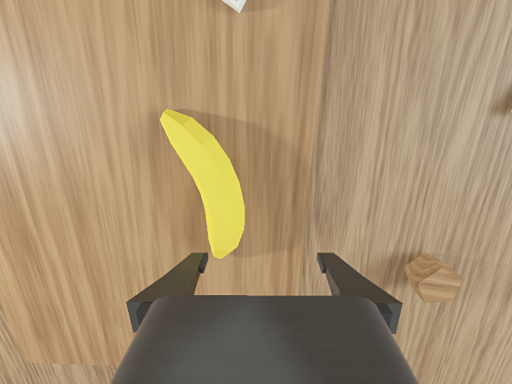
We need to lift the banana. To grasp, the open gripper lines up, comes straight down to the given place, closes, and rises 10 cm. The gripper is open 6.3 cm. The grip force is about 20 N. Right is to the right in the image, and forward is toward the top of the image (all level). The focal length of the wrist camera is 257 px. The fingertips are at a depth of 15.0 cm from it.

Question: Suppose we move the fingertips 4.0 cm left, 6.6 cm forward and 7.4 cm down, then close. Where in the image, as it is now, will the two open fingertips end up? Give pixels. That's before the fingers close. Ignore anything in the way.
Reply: (169, 126) and (251, 125)

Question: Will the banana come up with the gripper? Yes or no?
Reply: No
